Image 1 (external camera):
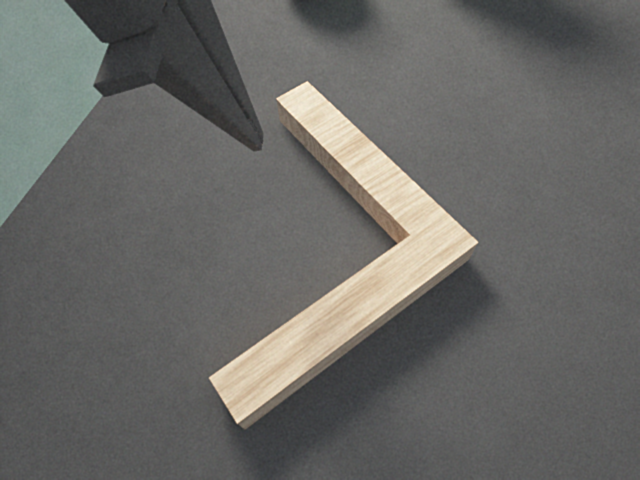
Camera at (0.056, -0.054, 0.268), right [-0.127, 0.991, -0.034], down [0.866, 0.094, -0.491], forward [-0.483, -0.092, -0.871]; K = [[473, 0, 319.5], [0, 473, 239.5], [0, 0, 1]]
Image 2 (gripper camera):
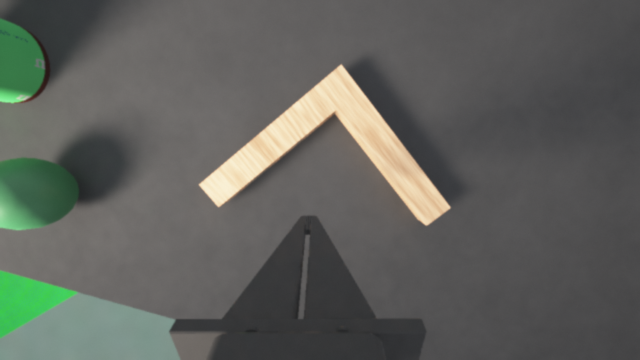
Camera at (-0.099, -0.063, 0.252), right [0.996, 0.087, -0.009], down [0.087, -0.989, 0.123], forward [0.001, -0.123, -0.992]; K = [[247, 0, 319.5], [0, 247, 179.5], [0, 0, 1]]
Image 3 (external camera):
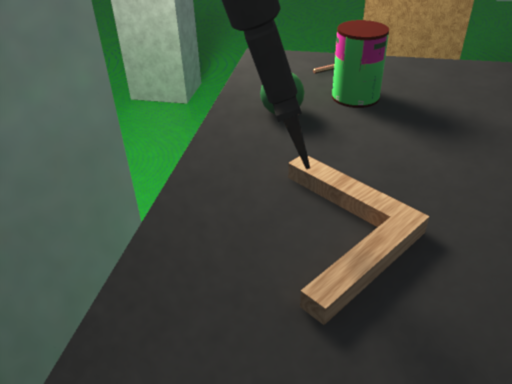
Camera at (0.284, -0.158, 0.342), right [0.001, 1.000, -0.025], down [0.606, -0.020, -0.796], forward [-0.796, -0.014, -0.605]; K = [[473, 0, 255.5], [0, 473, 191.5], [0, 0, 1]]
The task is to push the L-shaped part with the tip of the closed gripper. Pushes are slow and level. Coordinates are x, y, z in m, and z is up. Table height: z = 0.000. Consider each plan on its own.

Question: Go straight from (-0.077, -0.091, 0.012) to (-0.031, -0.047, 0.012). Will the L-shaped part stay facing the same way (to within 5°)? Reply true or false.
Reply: false

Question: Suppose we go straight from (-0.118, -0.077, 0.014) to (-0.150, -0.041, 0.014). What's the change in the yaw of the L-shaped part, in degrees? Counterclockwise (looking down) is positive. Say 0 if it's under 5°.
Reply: -14

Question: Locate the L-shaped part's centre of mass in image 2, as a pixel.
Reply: (329, 148)

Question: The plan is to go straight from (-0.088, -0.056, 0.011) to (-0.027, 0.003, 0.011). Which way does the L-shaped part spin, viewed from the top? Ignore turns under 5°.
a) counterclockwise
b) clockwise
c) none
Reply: c

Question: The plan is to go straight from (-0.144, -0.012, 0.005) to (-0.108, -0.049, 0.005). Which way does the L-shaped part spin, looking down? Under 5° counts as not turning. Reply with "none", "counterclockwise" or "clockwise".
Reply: none

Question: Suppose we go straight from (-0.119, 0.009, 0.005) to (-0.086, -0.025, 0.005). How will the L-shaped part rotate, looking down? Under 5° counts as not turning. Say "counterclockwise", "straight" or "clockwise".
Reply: clockwise

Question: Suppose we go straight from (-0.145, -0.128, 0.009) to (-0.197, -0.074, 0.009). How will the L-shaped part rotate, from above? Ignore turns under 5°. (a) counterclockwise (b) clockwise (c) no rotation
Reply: b

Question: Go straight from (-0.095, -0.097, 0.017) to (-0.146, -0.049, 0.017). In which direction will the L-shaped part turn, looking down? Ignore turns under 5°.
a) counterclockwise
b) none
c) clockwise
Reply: c

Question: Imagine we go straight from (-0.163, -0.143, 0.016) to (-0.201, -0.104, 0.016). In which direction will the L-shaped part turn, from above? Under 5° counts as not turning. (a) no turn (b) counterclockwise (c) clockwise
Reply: c

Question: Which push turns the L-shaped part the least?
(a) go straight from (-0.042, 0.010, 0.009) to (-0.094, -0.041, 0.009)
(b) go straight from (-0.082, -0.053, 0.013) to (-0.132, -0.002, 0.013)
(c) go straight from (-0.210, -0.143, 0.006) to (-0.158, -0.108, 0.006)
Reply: (c)

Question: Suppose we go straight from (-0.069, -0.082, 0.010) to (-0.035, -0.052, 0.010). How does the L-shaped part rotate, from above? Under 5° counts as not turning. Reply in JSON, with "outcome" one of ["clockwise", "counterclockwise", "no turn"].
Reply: {"outcome": "counterclockwise"}

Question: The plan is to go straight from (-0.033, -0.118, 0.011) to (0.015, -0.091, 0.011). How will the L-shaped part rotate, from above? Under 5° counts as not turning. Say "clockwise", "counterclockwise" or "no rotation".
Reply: counterclockwise

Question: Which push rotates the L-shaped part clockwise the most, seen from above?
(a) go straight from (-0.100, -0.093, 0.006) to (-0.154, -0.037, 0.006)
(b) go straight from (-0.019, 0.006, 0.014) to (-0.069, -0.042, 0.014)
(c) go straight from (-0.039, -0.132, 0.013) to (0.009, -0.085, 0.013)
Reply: (a)
